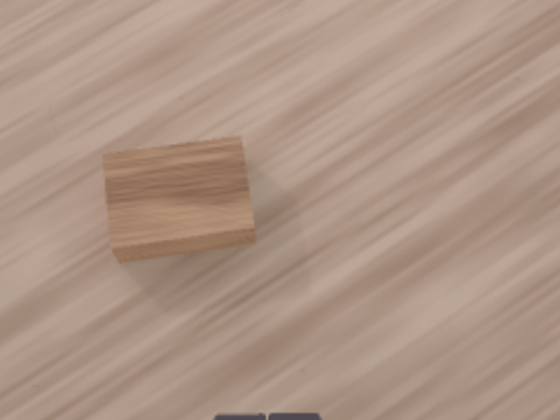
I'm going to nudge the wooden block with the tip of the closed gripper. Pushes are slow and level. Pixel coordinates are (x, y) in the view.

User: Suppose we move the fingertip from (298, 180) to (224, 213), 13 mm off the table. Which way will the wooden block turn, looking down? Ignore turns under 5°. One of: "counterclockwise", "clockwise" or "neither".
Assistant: clockwise
